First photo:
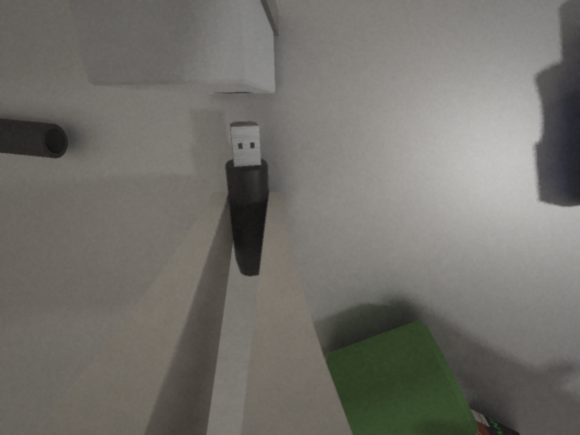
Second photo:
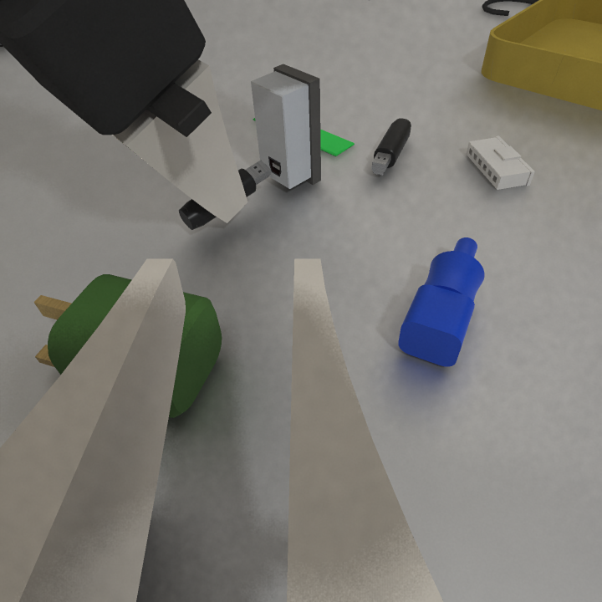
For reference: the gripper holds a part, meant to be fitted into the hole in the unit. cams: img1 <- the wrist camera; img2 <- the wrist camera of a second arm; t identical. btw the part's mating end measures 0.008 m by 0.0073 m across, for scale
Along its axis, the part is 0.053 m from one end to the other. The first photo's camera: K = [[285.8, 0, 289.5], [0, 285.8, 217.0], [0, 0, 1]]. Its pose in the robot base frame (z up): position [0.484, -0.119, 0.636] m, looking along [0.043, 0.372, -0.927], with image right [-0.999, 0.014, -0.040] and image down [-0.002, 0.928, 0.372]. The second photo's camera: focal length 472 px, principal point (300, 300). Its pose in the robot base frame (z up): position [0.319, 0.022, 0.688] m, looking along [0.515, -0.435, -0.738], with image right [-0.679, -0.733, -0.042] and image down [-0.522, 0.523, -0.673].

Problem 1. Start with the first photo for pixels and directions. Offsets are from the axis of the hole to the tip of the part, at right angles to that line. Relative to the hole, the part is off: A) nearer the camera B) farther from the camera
A
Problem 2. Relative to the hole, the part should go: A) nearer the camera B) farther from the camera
B
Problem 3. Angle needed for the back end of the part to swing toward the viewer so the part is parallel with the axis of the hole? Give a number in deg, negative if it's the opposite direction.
+6
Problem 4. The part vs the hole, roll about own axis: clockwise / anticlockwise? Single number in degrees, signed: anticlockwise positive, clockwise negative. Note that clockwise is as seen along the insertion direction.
-16
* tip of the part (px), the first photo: (243, 123)
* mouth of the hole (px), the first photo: (235, 92)
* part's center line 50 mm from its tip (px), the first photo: (253, 260)
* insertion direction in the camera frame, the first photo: [-0.01, -0.93, -0.37]
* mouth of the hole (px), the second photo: (275, 167)
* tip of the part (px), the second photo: (265, 168)
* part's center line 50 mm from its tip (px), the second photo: (190, 217)
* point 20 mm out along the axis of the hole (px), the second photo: (247, 181)
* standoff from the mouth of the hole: 8.4 mm
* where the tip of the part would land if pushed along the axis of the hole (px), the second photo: (277, 162)
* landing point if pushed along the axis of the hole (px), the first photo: (241, 92)
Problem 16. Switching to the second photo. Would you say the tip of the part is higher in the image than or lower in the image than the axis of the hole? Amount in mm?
higher, 1.4 mm
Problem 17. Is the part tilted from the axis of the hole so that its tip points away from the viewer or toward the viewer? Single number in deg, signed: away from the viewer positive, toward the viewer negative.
-5
